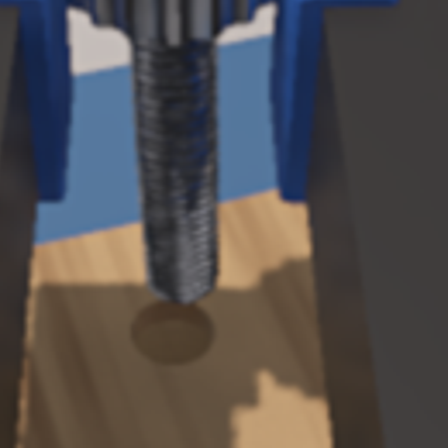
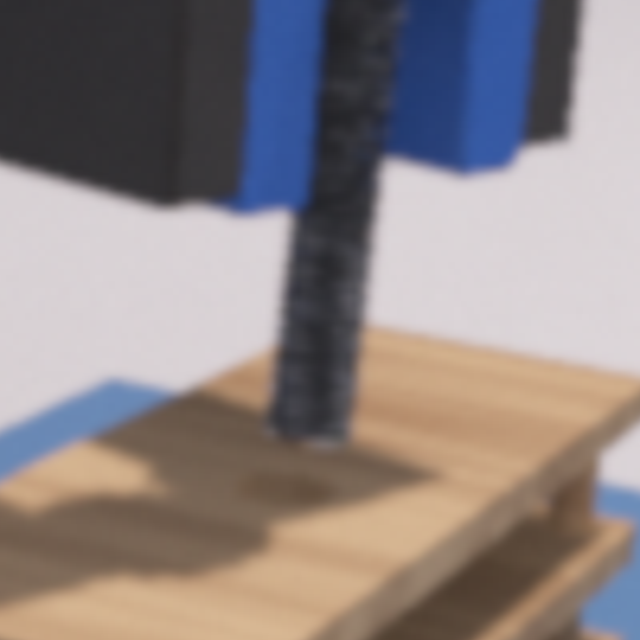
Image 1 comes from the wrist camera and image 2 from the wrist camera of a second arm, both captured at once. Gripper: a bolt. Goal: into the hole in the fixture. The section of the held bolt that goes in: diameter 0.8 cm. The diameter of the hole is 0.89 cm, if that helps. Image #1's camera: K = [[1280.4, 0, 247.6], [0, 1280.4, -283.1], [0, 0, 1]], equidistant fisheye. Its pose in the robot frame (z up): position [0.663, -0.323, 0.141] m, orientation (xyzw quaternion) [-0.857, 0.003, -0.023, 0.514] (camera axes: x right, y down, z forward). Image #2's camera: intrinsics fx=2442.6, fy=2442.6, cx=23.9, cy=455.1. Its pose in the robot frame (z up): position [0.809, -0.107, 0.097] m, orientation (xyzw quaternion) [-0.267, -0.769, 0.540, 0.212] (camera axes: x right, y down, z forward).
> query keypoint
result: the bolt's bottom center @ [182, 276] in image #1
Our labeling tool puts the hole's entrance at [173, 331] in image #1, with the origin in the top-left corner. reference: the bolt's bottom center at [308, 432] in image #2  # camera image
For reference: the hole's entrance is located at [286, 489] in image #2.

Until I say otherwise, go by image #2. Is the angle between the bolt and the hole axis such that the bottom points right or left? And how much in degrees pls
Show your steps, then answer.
Bottom at [308, 432]
30 mm back along its center line: [348, 82]
If it were straight, that would be at [335, 81]
The difference has a component of 13.2 px right
At about 12.43 px/mm, that's 13.2 / 12.43 = 1.1 mm
Its top leans asin(1.1 / 30) = 2° that way, so its bottom points left
Final answer: Left, 2°
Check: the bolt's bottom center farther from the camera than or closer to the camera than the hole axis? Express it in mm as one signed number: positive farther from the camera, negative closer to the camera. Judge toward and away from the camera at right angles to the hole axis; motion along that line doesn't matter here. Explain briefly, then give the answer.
Image #2: bottom at [308, 432], hole at [286, 489]
Image #1: bottom at [182, 276], hole at [173, 331]
Let g be the gap along the axis, d the offset away from image #2's camera, and s the offset to the right in image #2
s ≈ 1.5 mm
In image #2 it looks 4.9 mm out along the axis: 0.94 g + 0.33 d = 4.9
In image #1 it looks 1.0 mm across the axis (right is positive): -0.75 d - 0.66 s = 1.0
Solving: g = 6.1 mm, d = -2.7 mm
Final answer: -2.7
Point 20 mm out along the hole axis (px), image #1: [172, 214]
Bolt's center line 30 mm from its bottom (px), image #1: [174, 66]
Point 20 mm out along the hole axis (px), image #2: [303, 265]
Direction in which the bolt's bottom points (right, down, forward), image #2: [-0.07, 0.94, 0.33]
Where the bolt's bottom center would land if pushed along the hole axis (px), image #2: [302, 500]
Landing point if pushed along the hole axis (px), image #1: [182, 310]
